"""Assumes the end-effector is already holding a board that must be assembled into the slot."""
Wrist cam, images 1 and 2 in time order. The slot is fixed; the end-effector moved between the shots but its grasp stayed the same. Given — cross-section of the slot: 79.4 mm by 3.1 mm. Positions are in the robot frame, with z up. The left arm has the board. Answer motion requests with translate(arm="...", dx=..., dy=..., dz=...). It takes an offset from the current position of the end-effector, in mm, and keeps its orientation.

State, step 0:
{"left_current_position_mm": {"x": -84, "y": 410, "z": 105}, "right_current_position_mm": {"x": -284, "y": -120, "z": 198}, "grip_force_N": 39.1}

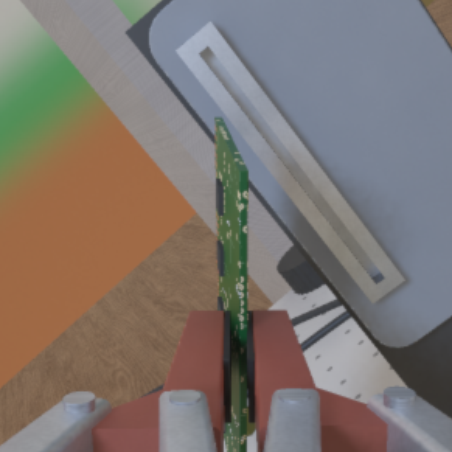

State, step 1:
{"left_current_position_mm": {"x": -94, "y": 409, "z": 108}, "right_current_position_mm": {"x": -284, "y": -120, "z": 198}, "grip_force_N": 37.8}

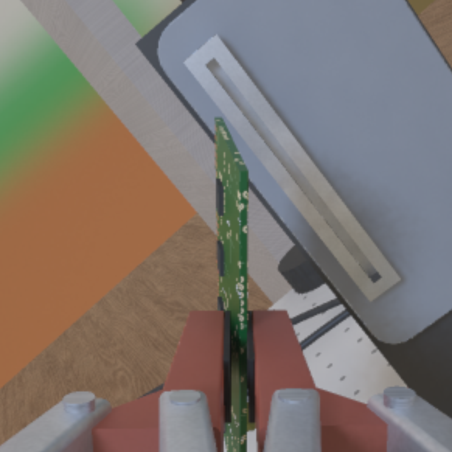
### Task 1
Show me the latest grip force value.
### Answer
37.8 N
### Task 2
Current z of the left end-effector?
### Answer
108
